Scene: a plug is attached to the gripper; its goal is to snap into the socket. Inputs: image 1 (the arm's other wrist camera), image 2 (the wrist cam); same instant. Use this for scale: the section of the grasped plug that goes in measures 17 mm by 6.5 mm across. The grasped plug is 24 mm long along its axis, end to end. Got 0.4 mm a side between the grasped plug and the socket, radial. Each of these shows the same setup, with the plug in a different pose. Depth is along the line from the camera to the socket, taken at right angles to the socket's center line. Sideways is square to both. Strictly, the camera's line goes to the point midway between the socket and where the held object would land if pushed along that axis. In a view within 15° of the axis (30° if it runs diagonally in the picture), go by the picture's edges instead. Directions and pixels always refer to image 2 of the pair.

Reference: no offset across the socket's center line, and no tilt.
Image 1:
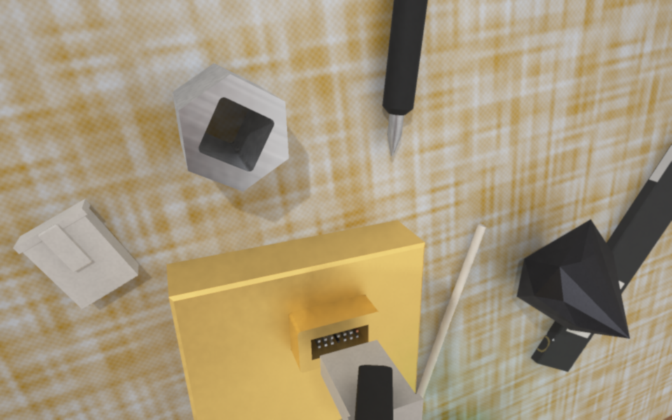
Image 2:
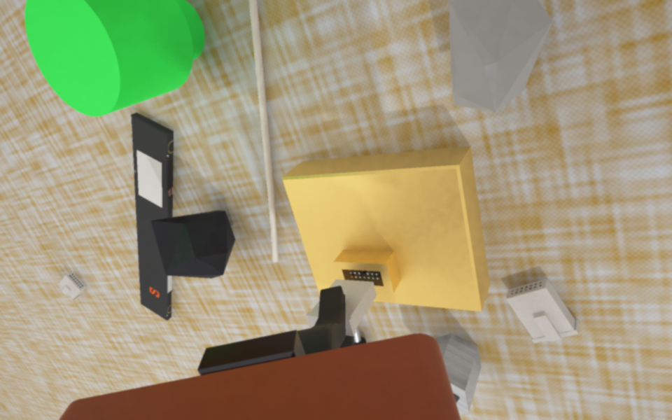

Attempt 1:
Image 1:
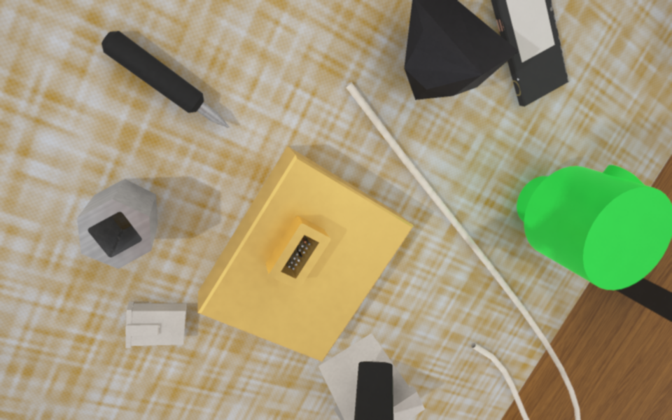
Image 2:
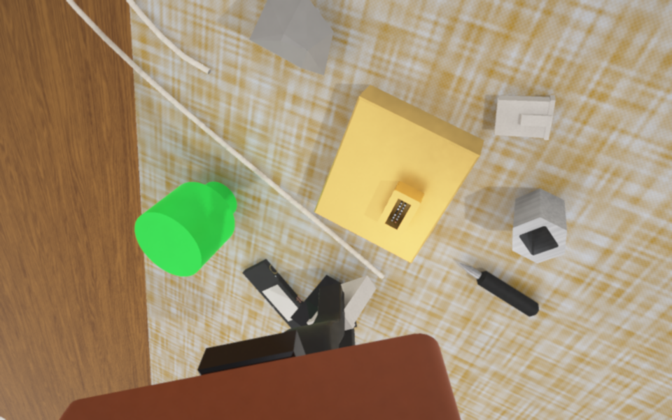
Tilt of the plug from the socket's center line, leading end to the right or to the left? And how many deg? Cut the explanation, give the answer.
Right, 6.2 deg
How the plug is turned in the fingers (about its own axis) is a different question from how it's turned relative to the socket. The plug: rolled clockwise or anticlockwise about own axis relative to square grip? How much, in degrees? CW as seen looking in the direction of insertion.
Anticlockwise, 21.6 deg
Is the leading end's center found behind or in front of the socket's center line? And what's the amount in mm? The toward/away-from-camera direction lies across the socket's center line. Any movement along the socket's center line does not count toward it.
In front, 2.0 mm
